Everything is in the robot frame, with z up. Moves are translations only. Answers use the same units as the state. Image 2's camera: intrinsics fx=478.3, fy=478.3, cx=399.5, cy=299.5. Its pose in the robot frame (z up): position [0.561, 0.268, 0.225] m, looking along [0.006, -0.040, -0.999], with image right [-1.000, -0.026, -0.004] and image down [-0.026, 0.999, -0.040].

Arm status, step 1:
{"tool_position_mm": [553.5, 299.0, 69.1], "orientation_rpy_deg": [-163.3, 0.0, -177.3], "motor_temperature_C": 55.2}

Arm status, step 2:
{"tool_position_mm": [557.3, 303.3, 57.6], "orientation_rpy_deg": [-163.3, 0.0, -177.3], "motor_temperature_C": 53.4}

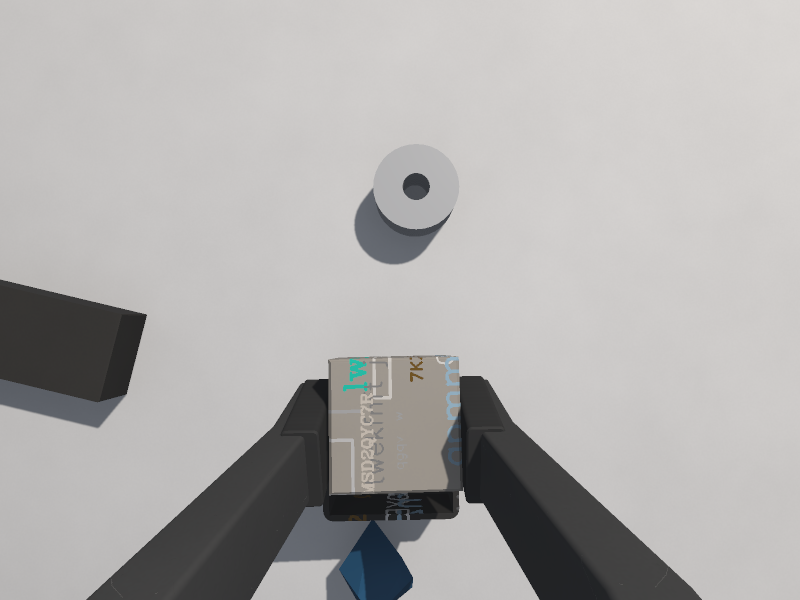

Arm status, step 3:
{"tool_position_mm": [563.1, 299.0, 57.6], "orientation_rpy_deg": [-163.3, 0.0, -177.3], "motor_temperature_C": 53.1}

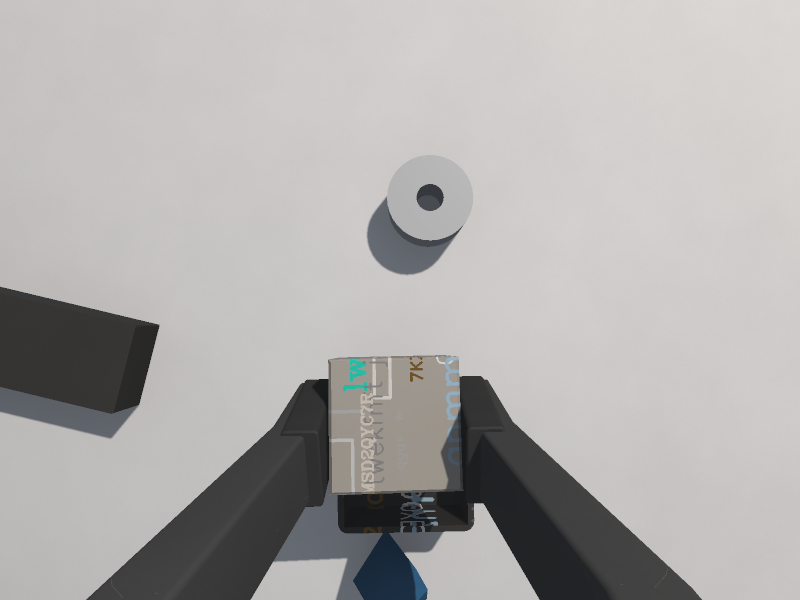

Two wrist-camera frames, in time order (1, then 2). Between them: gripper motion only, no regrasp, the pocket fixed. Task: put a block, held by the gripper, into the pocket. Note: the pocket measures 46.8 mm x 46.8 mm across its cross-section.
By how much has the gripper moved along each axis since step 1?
[9.6, 0.0, -11.5]

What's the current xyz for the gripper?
[563.1, 299.0, 57.6]
